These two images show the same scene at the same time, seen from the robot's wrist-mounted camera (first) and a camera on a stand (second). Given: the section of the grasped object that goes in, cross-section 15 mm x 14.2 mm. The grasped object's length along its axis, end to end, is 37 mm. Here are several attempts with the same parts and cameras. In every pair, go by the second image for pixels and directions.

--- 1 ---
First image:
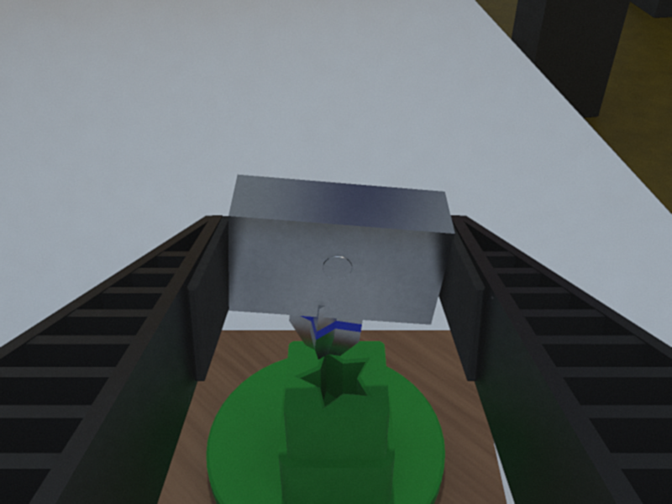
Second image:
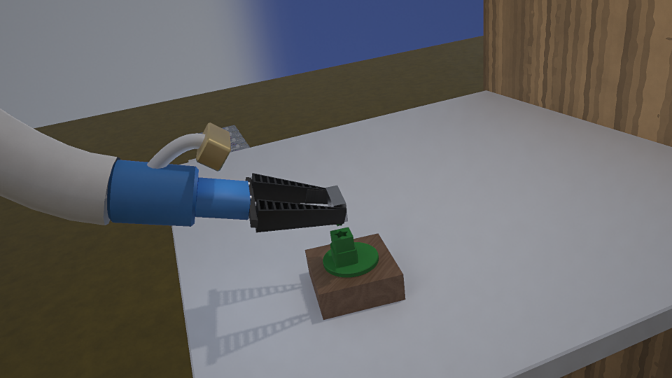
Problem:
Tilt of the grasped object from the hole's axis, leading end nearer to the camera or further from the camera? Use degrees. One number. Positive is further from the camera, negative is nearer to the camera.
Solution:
5.4
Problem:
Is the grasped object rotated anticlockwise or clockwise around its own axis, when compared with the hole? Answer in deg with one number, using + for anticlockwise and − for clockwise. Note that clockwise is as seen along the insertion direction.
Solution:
0.0
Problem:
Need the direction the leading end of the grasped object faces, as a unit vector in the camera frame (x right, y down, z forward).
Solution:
[0.10, 0.86, 0.51]

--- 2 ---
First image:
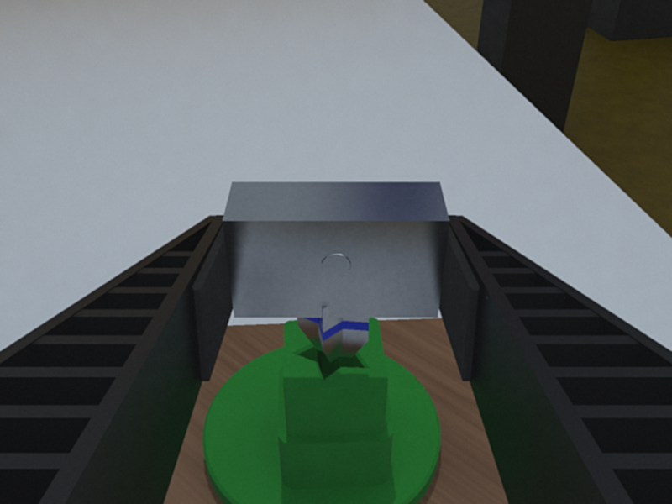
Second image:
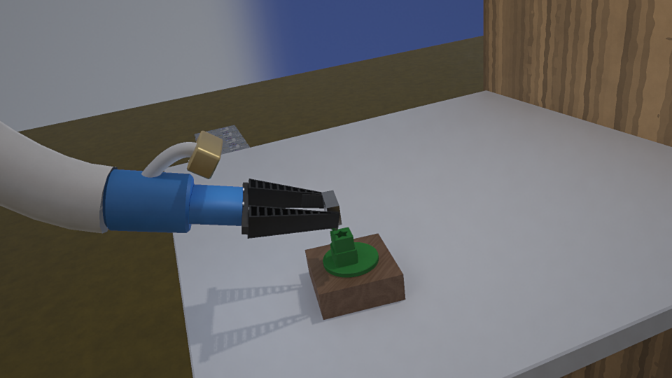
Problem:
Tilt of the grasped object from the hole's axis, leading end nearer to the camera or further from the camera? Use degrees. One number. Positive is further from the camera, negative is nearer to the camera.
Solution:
0.0
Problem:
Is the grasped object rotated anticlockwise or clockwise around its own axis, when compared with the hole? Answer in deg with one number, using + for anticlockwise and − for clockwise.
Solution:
-3.0
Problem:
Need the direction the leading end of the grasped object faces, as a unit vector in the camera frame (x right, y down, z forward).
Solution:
[0.13, 0.90, 0.42]

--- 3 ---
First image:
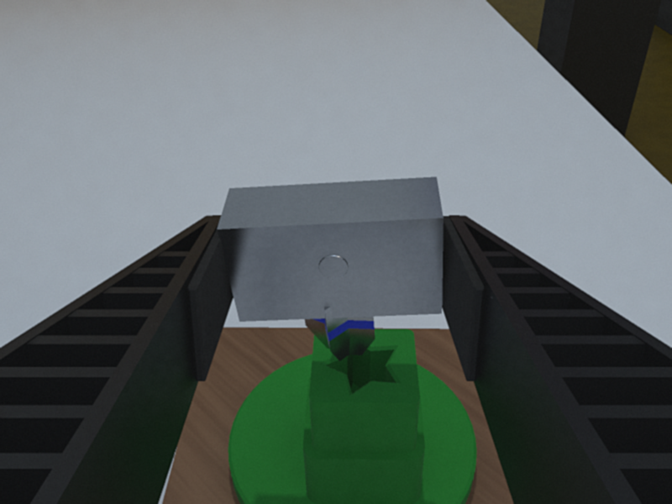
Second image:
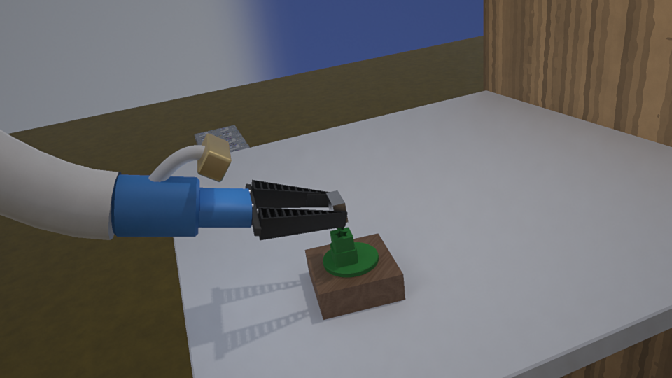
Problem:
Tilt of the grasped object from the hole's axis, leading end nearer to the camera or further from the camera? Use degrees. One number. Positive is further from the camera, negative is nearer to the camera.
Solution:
-3.7
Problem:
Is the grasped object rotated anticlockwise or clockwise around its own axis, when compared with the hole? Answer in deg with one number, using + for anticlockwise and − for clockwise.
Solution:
-0.4
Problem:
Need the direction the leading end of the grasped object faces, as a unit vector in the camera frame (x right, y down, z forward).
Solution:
[0.16, 0.92, 0.36]

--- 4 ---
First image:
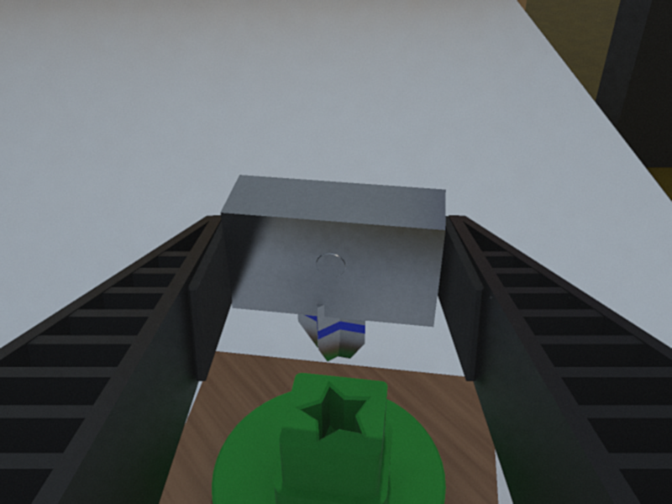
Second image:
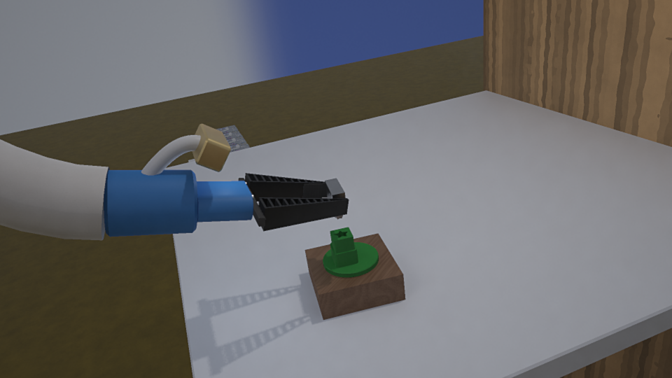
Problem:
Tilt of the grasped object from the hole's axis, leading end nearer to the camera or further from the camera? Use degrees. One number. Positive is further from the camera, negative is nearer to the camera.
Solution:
0.0
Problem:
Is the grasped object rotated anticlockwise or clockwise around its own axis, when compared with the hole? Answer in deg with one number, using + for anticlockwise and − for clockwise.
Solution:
0.0
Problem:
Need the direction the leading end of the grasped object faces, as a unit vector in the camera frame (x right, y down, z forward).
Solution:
[0.13, 0.90, 0.42]

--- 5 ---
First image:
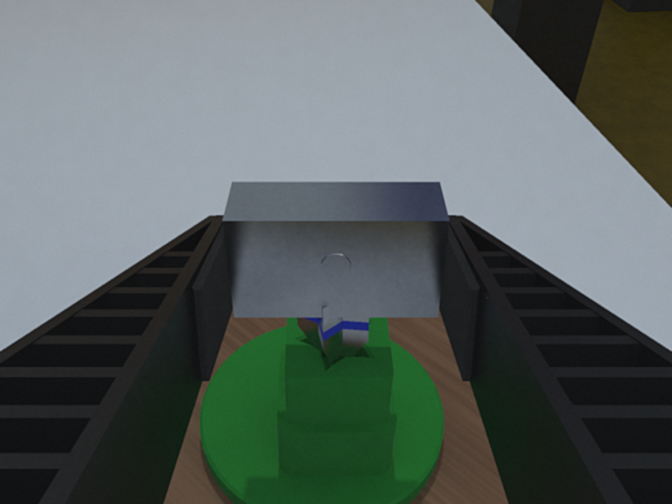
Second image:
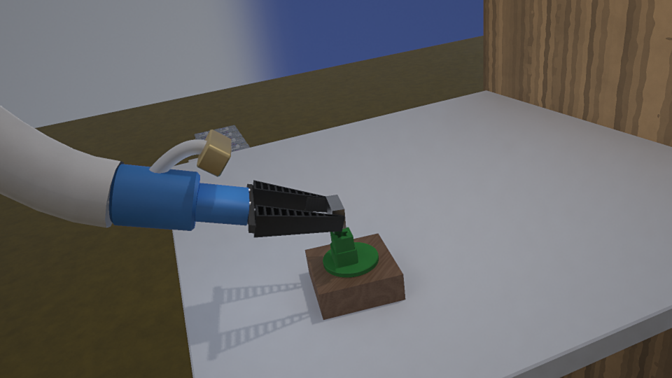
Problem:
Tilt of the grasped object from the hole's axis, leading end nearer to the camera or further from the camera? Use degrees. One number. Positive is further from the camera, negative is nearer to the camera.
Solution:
-2.0
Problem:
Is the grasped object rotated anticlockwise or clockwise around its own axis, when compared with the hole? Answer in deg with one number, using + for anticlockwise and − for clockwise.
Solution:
-1.6
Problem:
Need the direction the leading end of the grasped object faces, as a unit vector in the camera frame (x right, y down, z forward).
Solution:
[0.08, 0.92, 0.39]
